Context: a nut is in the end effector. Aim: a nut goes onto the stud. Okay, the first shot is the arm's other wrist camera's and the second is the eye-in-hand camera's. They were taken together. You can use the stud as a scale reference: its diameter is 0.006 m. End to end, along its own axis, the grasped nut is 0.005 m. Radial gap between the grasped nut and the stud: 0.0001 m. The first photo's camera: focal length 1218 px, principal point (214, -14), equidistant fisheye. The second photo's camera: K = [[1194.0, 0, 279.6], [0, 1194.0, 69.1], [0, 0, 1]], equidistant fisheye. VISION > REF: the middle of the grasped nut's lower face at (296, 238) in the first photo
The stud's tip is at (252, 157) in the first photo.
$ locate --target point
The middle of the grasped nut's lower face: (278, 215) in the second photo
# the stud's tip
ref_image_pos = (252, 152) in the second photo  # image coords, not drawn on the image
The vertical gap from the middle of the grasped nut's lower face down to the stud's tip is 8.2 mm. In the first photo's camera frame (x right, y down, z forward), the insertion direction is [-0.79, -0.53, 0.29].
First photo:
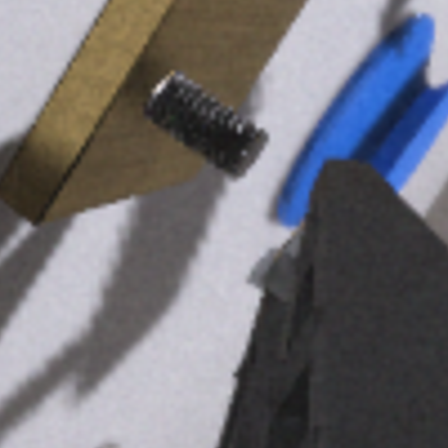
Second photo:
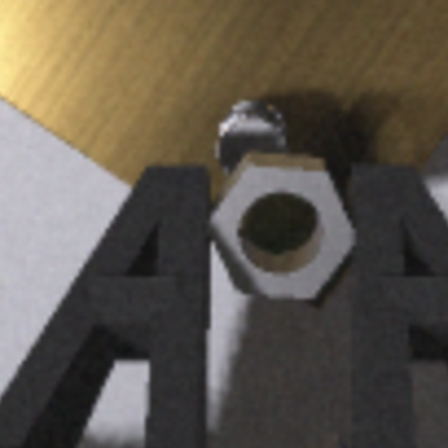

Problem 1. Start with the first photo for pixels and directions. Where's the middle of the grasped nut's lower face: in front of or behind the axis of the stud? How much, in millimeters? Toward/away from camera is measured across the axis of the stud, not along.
in front, 0.7 mm
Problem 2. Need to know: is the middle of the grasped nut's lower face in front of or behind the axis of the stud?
in front
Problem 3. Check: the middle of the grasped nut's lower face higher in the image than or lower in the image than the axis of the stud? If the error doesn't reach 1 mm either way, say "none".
lower
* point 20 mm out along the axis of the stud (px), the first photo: (422, 276)
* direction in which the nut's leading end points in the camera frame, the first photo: [-0.77, -0.57, 0.29]
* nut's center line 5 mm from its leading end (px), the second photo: (281, 233)
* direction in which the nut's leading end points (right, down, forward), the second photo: [-0.04, -0.14, 0.99]
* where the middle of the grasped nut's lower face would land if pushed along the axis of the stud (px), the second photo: (277, 192)
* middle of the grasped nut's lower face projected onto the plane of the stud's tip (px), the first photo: (227, 189)
